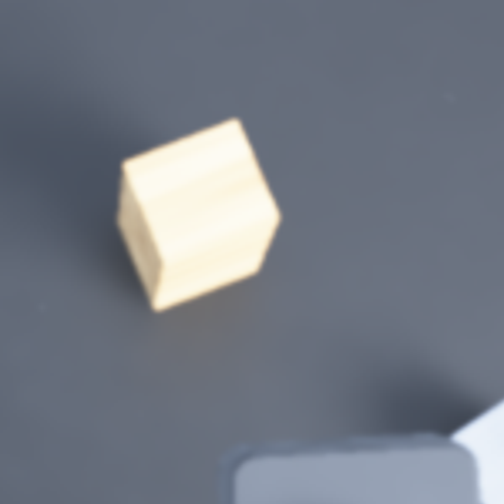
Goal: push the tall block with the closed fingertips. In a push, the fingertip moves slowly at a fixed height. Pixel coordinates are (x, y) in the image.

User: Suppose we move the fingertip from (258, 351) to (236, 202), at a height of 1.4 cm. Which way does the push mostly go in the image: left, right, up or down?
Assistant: up

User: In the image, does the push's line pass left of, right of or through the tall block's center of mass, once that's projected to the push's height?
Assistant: Right of it

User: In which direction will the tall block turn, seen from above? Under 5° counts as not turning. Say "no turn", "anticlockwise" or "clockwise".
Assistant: anticlockwise
